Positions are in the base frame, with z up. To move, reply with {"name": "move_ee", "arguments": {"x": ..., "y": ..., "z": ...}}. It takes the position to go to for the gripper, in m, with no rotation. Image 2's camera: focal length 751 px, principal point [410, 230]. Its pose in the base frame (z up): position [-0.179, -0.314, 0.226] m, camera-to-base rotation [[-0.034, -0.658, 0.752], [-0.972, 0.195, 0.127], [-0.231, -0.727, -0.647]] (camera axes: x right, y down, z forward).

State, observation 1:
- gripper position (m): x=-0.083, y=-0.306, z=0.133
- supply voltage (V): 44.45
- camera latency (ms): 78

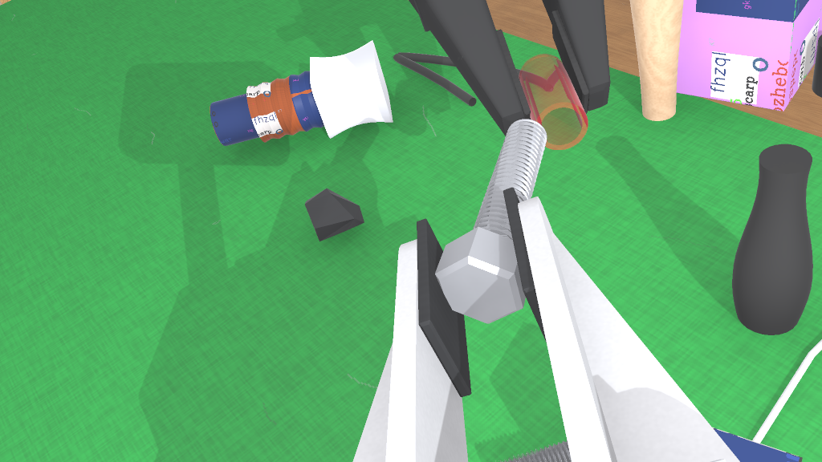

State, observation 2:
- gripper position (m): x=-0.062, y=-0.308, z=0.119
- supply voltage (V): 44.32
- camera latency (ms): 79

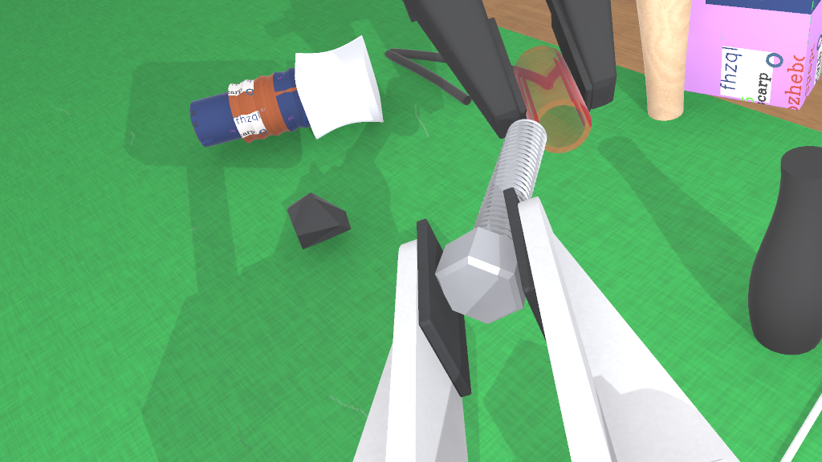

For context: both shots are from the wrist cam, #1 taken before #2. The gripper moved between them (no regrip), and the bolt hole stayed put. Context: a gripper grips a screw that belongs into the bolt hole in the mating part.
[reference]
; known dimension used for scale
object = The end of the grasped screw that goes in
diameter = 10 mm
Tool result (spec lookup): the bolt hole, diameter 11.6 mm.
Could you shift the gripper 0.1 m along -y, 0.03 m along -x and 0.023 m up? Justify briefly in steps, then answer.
Now at x=-0.062, y=-0.308, z=0.119
Move by x=-0.030, y=-0.100, z=0.023
x: -0.062 - 0.030 = -0.092
y: -0.308 - 0.100 = -0.408
z: 0.119 + 0.023 = 0.142
Answer: {"name": "move_ee", "arguments": {"x": -0.092, "y": -0.408, "z": 0.142}}
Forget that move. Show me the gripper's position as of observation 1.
x=-0.083, y=-0.306, z=0.133
